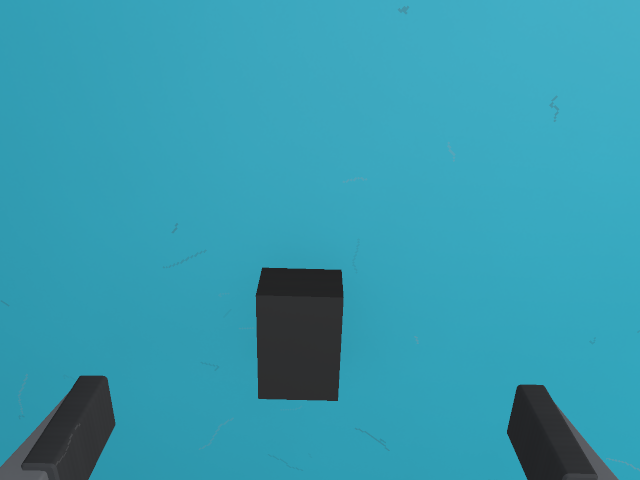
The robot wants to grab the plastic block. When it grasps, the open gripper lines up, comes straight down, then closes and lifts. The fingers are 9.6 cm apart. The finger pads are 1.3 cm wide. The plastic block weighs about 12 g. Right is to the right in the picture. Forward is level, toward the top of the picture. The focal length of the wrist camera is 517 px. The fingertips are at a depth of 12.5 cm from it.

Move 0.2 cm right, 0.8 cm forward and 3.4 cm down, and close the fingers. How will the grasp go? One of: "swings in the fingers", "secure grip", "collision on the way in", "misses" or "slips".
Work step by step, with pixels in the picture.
Open fingertips: (158, 300) and (484, 307)
Their height above the table: 0.3 cm
Way in: clear.
The fingers overlap it by 1.3 cm from their tips.
Width at the pads: 2.2 cm
Once gripped, the pads press on it head-on.
Weight: about 12 g
Center of mass: (300, 334), 0.7 cm horizontally from the middle of where it's gripped
The pads can hold that.
Answer: secure grip

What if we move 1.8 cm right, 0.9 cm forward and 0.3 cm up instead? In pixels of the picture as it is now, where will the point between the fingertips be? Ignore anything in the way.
(391, 384)

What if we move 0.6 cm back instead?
(312, 423)
